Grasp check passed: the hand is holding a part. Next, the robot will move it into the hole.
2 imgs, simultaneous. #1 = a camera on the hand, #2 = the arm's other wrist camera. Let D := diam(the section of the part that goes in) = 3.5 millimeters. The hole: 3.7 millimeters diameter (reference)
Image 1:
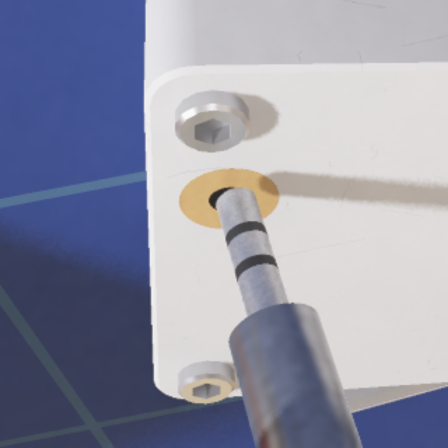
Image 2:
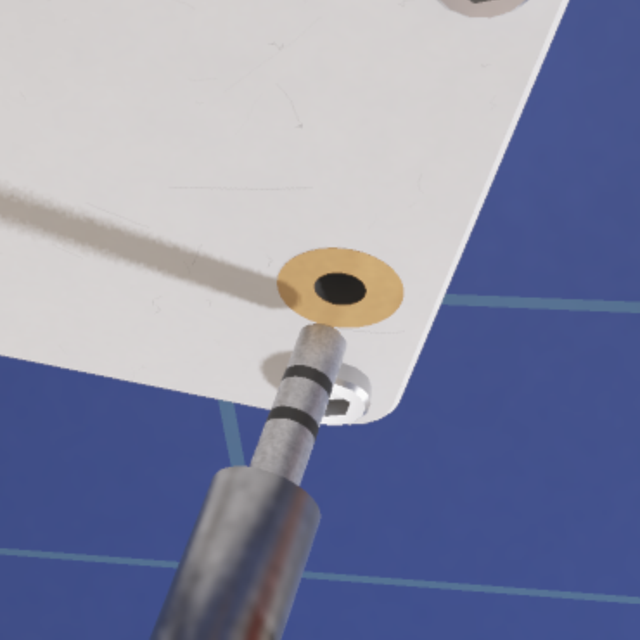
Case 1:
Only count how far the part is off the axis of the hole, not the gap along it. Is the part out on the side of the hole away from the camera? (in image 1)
No
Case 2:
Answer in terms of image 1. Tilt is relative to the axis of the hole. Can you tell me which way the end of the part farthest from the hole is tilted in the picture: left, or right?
Right
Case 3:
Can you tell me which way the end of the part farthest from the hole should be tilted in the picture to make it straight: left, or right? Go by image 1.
Left
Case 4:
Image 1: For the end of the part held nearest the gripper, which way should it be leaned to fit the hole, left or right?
left
